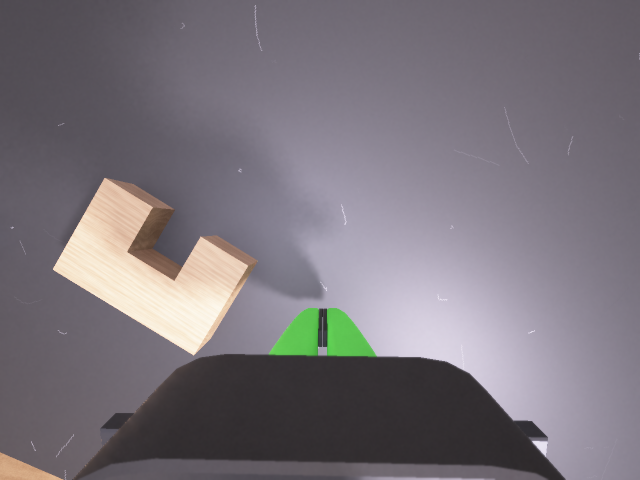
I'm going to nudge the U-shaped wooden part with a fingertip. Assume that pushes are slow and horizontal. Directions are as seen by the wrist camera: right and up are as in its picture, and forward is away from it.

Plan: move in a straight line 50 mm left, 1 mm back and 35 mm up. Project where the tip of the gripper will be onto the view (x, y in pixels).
[228, 249]

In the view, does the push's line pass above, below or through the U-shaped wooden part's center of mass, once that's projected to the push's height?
Above it

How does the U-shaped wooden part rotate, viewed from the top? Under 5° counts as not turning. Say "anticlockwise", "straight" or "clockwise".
anticlockwise
